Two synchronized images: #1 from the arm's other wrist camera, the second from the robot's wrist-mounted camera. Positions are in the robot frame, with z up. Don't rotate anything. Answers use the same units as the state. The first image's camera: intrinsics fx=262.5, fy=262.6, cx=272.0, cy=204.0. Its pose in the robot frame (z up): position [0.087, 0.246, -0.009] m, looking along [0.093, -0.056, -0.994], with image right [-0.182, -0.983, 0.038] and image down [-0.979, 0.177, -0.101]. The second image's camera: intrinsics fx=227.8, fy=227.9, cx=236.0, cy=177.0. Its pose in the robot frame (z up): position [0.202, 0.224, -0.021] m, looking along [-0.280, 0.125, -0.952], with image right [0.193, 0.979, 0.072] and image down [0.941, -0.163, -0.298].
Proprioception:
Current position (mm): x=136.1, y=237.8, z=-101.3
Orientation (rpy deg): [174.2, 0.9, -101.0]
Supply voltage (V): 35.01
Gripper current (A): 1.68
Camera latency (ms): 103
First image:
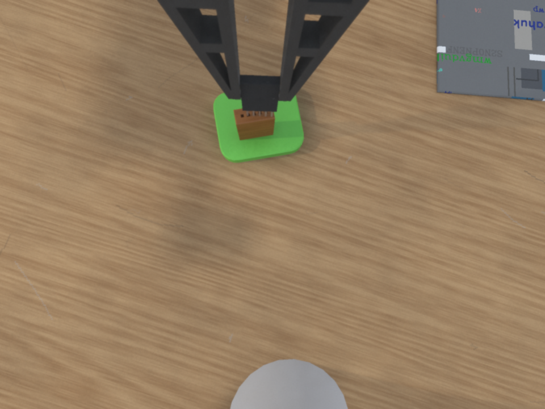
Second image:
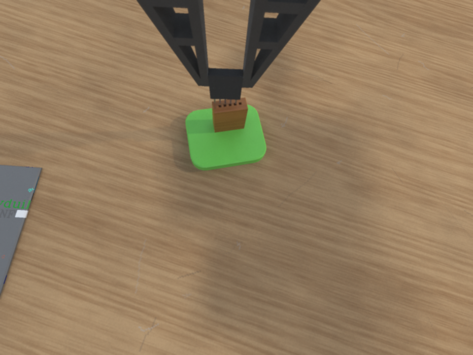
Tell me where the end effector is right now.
x=136.1, y=237.8, z=-101.3

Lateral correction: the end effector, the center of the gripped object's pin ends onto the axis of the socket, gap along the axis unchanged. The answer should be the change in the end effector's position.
x=1.2, y=2.1, z=0.0

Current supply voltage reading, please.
35.01 V
